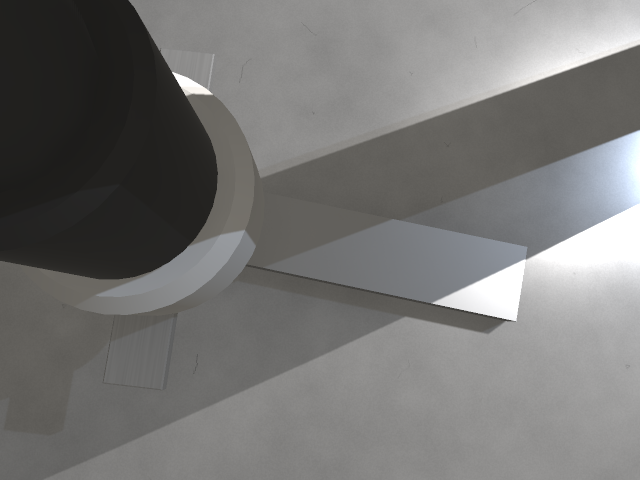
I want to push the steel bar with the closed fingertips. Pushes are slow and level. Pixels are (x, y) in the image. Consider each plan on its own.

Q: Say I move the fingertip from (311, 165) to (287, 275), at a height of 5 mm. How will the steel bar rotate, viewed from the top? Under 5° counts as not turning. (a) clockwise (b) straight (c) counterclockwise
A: c

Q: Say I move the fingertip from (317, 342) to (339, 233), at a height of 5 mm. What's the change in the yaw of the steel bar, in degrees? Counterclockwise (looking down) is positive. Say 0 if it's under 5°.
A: -27

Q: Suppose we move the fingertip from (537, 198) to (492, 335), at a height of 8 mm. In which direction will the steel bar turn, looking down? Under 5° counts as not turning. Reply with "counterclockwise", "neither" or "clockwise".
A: clockwise

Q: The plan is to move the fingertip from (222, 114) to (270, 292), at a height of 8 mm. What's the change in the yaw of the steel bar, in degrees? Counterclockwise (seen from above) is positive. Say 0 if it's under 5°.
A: 36

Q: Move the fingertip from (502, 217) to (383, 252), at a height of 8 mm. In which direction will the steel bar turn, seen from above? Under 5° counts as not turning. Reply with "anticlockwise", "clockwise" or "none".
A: clockwise

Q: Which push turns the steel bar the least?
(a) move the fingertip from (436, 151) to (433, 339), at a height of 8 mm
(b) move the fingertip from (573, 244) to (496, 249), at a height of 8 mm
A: (b)

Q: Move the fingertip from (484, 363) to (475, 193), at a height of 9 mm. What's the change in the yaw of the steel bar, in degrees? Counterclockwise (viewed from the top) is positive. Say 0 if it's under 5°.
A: 44

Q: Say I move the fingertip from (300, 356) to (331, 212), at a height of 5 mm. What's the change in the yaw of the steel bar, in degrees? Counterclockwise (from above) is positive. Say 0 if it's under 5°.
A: -34

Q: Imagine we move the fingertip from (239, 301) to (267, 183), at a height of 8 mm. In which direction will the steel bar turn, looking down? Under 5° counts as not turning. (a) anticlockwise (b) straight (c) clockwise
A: c

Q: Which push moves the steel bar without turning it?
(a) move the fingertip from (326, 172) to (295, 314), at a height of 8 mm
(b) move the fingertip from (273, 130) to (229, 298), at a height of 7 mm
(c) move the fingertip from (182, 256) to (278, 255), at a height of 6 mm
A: (c)
